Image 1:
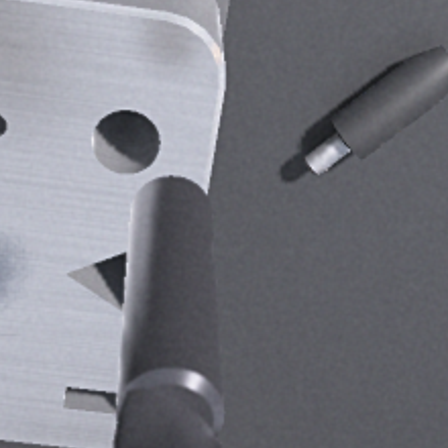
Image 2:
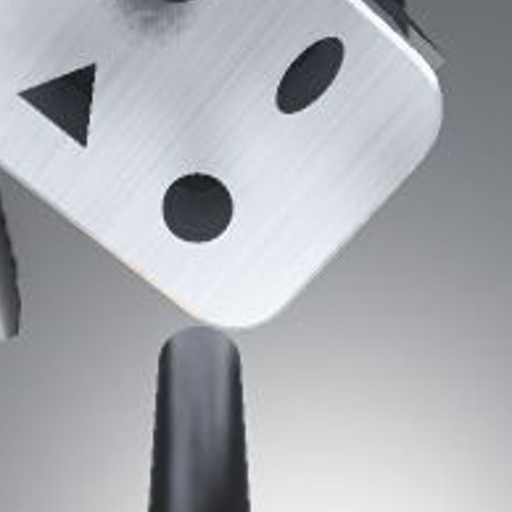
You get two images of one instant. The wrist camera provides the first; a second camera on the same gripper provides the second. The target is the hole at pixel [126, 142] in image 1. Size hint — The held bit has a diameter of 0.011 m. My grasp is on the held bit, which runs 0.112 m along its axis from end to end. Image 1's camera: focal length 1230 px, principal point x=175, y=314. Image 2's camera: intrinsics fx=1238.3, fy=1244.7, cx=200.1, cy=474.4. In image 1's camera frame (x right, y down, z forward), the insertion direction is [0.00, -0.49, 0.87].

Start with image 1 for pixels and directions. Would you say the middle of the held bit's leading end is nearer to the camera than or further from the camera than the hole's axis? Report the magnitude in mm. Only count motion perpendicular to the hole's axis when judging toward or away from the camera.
Nearer, 5.5 mm
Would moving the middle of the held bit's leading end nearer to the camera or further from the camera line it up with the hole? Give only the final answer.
Further
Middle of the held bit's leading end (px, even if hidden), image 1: x=171, y=209
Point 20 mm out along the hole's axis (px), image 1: x=121, y=192
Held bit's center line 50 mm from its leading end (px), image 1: x=170, y=417
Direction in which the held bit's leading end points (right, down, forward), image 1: [0.00, -0.49, 0.87]
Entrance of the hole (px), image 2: x=197, y=208
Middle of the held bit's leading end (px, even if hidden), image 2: x=199, y=360
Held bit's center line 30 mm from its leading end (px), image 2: x=199, y=470
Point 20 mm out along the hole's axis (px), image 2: x=197, y=251
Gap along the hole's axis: 37.4 mm
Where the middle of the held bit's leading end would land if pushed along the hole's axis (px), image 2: x=199, y=264
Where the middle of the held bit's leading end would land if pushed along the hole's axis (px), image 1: x=172, y=113
